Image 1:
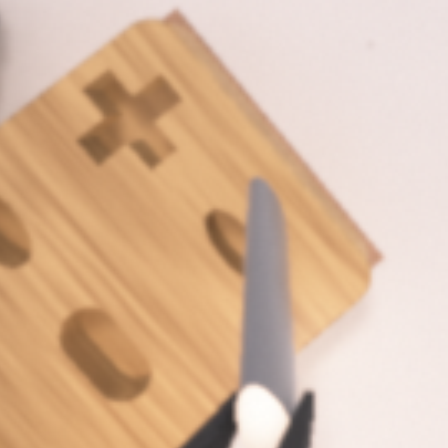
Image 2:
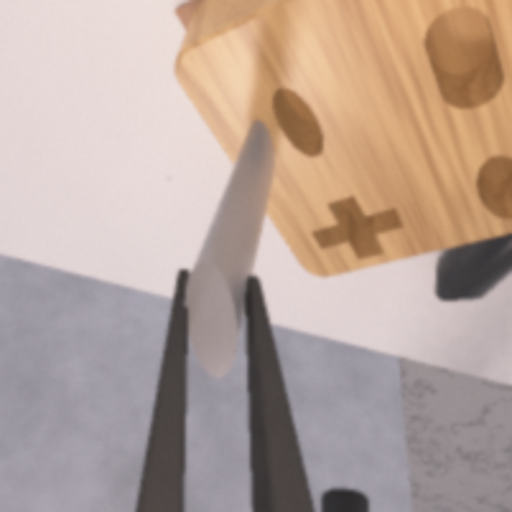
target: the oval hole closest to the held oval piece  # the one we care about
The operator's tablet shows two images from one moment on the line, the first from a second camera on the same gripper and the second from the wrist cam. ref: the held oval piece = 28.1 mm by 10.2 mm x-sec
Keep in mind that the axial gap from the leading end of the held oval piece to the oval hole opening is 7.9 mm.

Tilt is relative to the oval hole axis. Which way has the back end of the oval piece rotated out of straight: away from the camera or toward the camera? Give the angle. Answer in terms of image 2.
Toward the camera, 18°
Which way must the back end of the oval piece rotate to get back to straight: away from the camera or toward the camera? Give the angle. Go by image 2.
Away from the camera, 18°
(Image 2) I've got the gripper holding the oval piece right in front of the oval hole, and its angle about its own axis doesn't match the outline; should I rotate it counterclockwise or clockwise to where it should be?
Rotate it 22° counterclockwise.
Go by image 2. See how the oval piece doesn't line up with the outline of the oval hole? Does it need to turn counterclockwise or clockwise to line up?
counterclockwise
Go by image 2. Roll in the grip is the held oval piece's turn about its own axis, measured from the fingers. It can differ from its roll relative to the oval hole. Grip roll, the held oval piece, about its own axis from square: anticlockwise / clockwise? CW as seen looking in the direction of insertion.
Anticlockwise
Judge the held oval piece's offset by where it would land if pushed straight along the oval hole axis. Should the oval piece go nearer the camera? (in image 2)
Yes
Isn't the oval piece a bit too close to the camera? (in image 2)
No
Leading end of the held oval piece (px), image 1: (267, 213)
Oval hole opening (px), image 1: (238, 246)
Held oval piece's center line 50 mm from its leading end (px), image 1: (268, 302)
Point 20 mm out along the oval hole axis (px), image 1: (230, 260)
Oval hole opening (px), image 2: (298, 124)
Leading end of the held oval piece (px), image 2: (259, 159)
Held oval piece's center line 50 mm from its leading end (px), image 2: (241, 219)
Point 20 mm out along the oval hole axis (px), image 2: (296, 160)
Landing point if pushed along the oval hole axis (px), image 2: (261, 145)
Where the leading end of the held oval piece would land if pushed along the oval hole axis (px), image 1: (269, 209)
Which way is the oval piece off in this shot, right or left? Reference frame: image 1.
It's off to the right.
